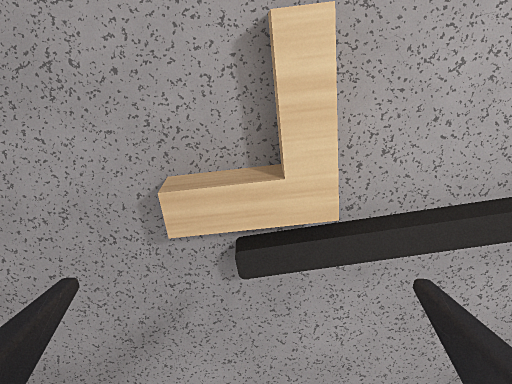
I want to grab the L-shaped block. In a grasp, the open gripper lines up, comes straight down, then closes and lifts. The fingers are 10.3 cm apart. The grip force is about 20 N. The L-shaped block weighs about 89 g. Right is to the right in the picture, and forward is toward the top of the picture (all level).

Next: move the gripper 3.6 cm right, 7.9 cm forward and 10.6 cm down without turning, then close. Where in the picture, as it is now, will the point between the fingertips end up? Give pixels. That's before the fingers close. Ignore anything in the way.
(320, 18)

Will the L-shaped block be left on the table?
No

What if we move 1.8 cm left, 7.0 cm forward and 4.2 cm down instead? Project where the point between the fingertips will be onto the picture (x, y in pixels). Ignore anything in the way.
(192, 36)

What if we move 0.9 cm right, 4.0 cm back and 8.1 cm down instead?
(265, 250)

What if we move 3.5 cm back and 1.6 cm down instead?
(248, 329)
